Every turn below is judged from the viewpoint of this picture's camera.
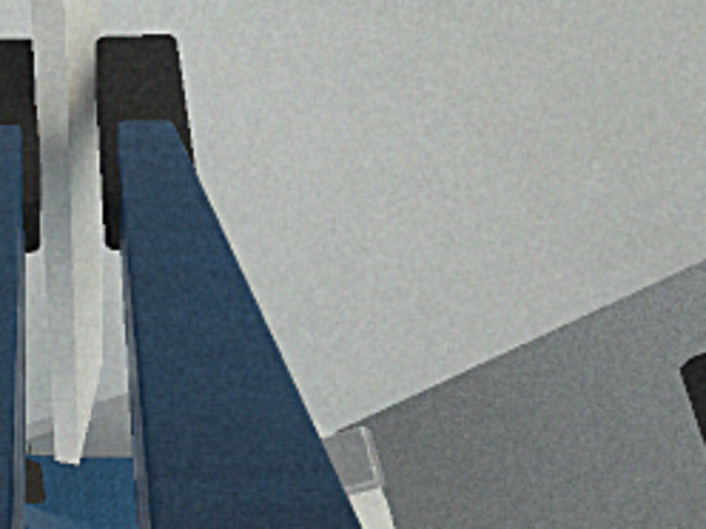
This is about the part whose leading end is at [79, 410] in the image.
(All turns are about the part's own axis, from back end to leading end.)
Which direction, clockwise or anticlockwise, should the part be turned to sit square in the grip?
Anticlockwise
